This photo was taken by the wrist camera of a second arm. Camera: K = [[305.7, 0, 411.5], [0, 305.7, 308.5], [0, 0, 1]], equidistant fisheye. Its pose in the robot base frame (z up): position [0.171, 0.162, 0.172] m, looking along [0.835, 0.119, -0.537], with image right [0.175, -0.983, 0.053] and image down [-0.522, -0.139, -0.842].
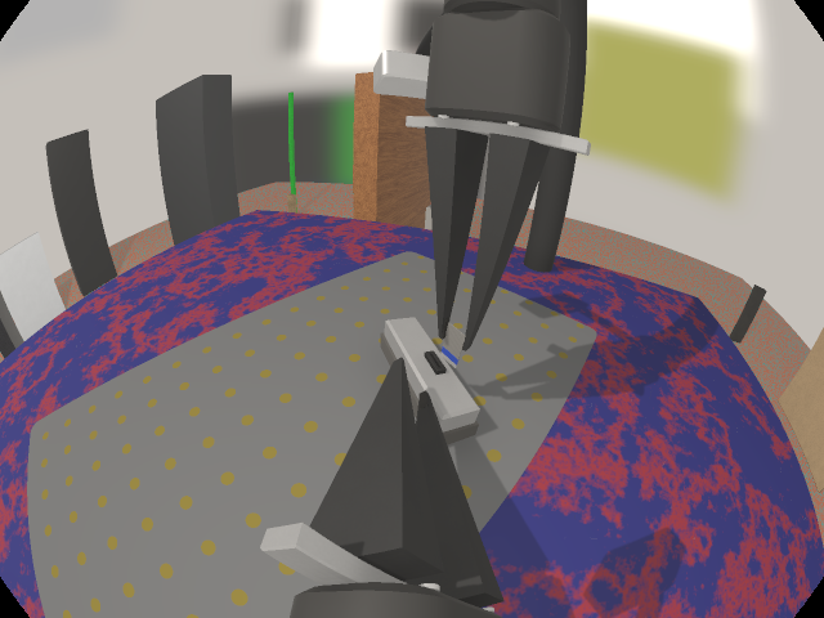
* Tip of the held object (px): x=448, y=361
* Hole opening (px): x=435, y=360
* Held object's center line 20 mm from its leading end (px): x=453, y=343
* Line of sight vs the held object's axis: 36 deg
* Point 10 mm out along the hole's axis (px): x=438, y=348
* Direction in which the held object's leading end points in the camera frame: [-0.07, 0.70, 0.71]
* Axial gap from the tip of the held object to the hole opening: 2 mm
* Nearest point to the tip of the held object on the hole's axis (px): x=435, y=358
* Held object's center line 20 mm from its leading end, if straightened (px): x=454, y=337
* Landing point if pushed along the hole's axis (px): x=447, y=363
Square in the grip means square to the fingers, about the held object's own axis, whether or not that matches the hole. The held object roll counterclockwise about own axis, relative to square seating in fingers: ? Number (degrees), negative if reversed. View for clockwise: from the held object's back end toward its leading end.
-10
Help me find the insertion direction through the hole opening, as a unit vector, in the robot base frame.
[-0.04, 0.07, -1.00]
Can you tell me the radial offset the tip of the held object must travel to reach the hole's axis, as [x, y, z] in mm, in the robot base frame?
[0.9, 8.6, 0.6]
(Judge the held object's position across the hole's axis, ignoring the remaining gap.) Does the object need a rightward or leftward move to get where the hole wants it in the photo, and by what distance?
Leftward, 9 mm
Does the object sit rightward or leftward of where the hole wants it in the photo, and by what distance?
Rightward, 9 mm
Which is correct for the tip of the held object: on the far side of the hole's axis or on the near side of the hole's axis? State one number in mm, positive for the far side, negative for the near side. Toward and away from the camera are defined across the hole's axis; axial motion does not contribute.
0
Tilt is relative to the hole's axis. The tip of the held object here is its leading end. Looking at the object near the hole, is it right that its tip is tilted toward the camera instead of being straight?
No
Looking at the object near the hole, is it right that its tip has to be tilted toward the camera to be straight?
Yes
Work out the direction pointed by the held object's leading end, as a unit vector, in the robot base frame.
[0.21, 0.06, -0.98]
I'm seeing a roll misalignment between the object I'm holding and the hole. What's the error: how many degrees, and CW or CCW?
20° CCW
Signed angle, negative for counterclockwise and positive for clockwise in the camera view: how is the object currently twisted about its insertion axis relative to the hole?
-20°
